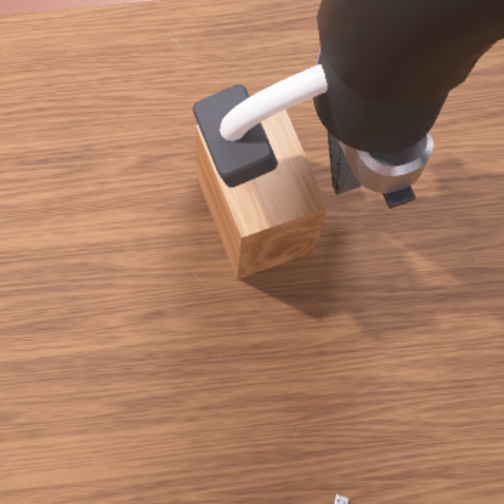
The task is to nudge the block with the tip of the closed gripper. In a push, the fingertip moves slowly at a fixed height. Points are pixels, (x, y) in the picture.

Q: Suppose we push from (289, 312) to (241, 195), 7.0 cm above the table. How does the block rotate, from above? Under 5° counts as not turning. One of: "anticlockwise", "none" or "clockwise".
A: clockwise
